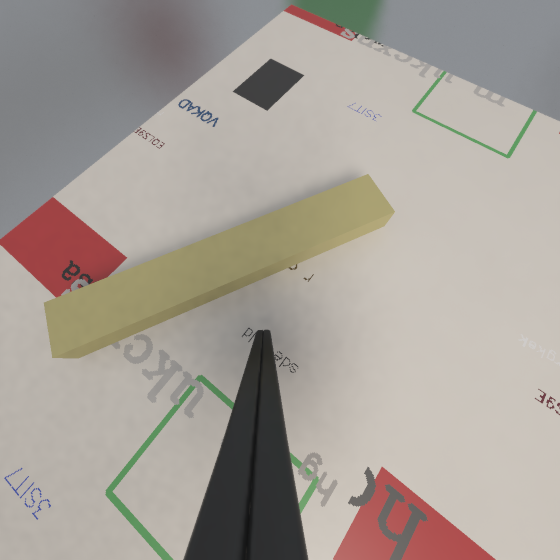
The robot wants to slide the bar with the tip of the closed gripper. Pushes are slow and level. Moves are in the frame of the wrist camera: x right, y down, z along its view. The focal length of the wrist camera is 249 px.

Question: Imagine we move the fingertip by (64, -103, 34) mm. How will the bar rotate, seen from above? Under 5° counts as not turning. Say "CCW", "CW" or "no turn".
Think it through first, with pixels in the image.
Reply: The push goes from (264, 335) to (355, 183).
In the image, it goes mostly up.
The center of mass is at (232, 260).
The push's line passes right of the center of mass.
Pushing up, right of the center of mass, turns it counterclockwise.
Answer: CCW
